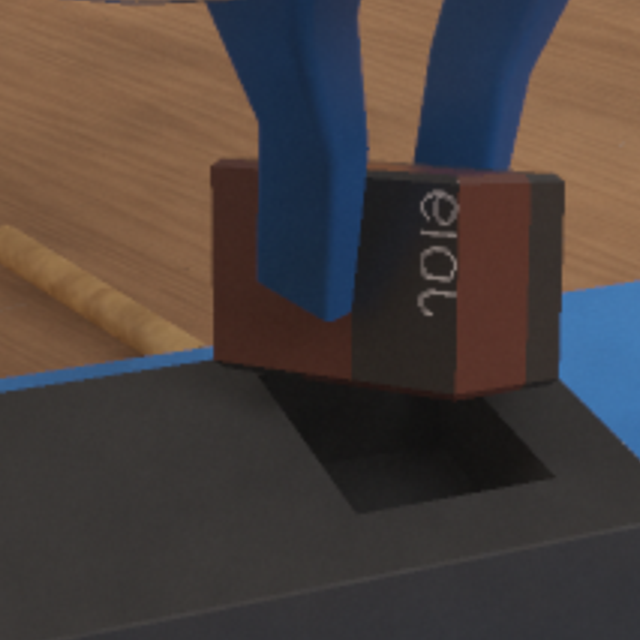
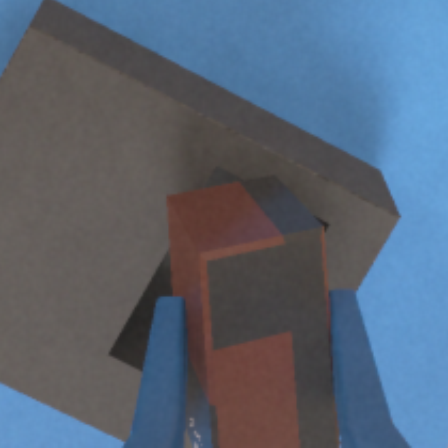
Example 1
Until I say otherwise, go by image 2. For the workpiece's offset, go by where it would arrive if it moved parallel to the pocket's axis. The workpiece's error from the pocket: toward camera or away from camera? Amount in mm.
Toward camera, 2.9 mm.
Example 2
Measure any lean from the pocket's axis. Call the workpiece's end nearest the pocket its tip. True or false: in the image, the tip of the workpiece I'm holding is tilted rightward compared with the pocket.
False
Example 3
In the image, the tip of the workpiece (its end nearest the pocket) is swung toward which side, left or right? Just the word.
left
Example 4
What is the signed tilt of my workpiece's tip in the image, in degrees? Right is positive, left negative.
-14.3°
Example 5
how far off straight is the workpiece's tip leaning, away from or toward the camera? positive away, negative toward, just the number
+7.9°
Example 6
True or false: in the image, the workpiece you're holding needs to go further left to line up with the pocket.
True
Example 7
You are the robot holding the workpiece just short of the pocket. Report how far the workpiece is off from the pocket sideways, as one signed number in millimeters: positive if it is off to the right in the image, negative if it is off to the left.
+1.4 mm
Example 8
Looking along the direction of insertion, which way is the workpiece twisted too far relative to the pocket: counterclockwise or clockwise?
counterclockwise
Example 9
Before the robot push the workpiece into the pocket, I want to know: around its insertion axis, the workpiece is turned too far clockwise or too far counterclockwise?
Too far counterclockwise
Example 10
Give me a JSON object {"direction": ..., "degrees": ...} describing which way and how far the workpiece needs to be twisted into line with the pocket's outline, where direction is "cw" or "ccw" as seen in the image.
{"direction": "cw", "degrees": 32.1}
